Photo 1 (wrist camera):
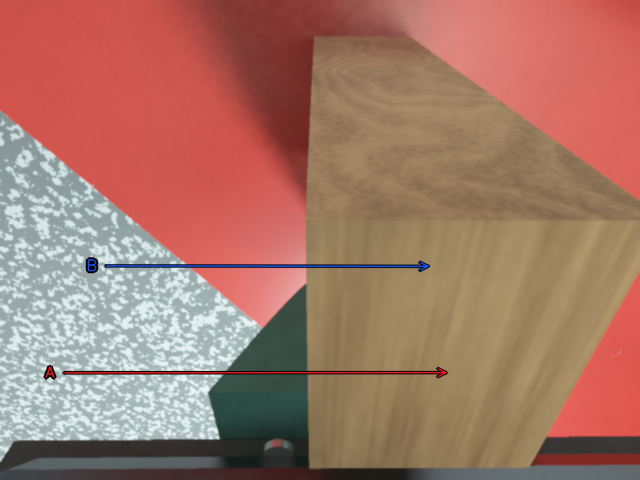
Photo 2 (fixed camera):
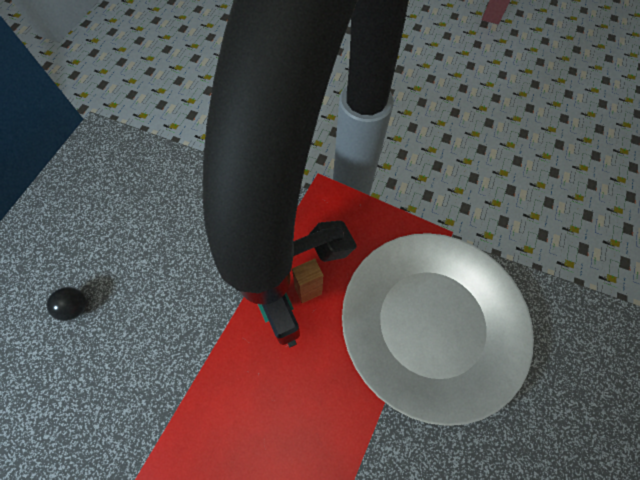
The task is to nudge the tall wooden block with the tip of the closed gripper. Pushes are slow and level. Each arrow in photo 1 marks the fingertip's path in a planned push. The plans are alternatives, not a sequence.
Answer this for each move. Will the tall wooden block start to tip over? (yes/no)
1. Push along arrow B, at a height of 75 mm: yes
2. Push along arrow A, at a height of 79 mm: yes
